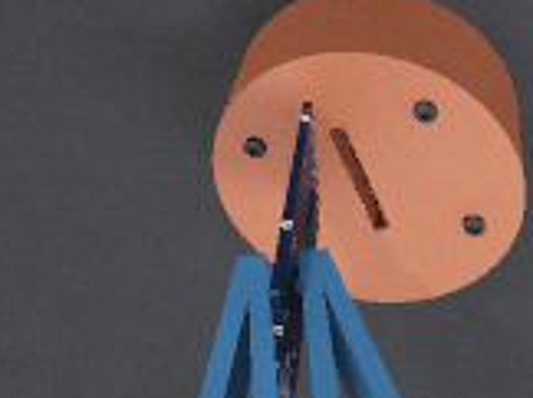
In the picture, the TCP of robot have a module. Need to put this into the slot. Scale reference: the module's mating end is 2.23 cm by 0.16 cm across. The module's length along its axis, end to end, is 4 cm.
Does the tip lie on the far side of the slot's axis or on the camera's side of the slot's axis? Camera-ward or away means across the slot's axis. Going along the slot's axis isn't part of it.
Camera's side
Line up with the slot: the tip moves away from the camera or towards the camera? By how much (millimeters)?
Away, 5.9 mm
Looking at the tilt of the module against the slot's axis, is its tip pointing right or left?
Left
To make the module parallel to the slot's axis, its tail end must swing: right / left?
Left
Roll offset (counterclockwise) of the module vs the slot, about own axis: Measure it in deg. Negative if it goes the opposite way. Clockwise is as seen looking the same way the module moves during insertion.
-19
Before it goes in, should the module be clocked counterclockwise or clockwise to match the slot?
counterclockwise
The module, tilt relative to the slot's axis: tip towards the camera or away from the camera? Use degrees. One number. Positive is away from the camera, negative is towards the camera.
1
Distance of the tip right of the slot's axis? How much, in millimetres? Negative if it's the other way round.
-9.3
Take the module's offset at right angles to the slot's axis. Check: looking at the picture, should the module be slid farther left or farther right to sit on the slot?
Farther right
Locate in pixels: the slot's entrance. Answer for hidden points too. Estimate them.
(359, 180)
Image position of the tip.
(312, 153)
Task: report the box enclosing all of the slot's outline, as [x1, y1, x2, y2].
[327, 127, 389, 230]
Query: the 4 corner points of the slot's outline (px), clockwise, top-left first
(327, 130), (343, 127), (389, 228), (374, 230)
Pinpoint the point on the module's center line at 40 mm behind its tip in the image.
(280, 354)
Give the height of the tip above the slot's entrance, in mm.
2.4 mm
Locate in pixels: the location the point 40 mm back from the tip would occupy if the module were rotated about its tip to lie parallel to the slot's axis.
(267, 356)
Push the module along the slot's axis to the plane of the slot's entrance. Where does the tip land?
(314, 143)
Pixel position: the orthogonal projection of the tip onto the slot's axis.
(357, 189)
